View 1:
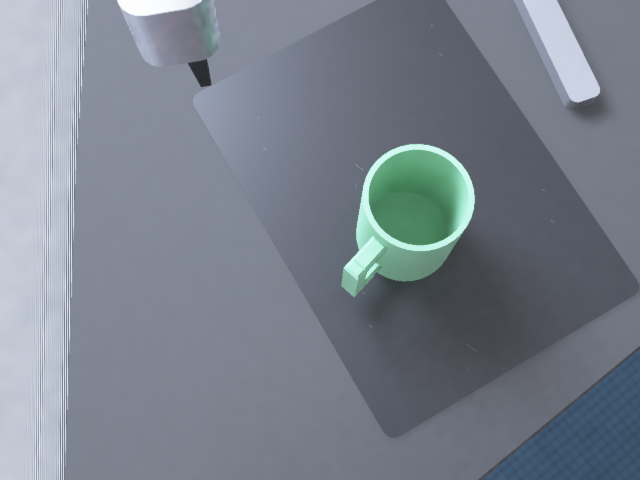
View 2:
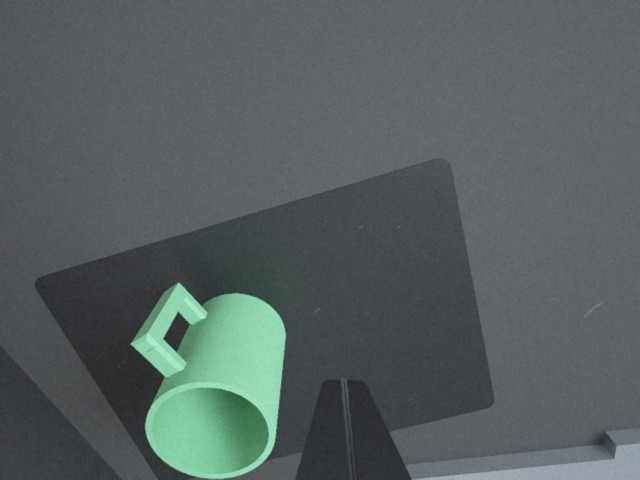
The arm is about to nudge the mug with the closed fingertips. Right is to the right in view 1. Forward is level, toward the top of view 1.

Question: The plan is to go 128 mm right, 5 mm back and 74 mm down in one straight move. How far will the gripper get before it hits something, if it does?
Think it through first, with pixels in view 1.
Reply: Path of the gripper's tip: (205, 78) to (432, 140)
Height above the table: 178 mm to 104 mm
Nothing is in the way.
Answer: All the way
